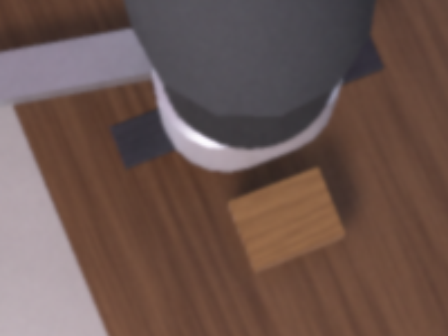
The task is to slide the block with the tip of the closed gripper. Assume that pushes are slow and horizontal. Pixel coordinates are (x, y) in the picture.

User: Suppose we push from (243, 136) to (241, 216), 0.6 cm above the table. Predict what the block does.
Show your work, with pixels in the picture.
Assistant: In the picture, it goes mostly down.
The center of mass is at (286, 220).
The push's line passes left of the center of mass.
Pushing down, left of the center of mass, turns it counterclockwise.
Answer: It slides, and turns counterclockwise by about 35° (seen from above).
